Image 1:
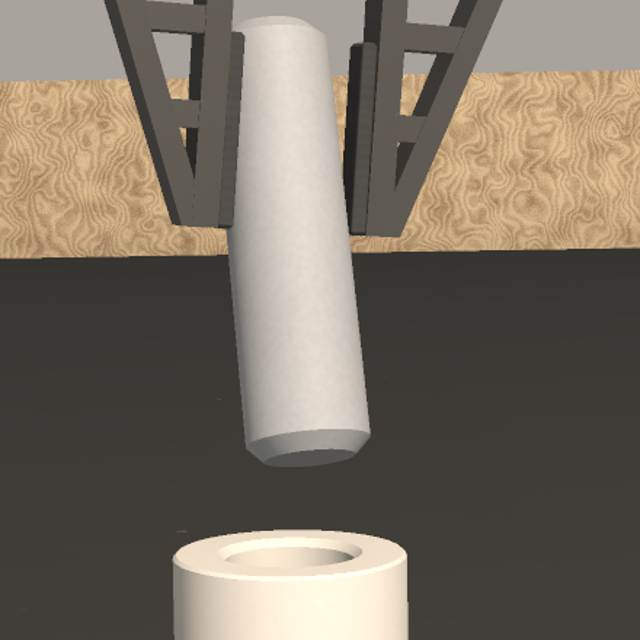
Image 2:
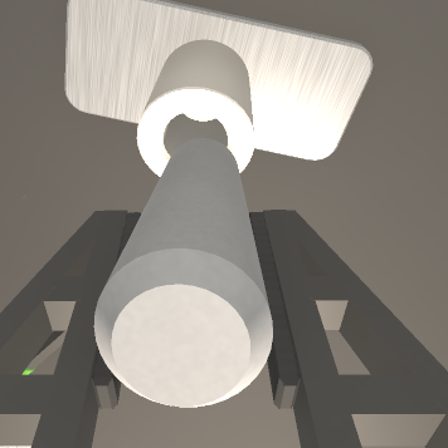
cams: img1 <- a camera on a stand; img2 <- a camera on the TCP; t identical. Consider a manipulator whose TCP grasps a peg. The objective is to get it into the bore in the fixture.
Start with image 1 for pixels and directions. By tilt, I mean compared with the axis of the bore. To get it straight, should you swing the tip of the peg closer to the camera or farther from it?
farther
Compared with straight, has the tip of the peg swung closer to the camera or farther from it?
closer
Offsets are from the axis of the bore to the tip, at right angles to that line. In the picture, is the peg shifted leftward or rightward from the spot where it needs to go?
It's shifted rightward.
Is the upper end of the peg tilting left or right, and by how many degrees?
Left, 4.6 degrees
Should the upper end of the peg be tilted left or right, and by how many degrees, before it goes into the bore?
Right, 4.6 degrees
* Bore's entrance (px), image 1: (289, 552)
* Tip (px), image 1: (309, 458)
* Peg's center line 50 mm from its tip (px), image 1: (271, 68)
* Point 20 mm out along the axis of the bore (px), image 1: (286, 386)
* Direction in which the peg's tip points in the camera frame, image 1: [0.09, 0.96, -0.28]
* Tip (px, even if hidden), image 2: (202, 171)
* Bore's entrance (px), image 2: (195, 142)
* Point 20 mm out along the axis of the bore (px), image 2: (186, 194)
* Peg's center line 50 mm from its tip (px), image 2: (185, 311)
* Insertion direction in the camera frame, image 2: [0.09, -0.52, 0.85]
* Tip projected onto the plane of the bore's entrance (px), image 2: (206, 144)
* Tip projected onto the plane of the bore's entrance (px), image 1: (311, 551)
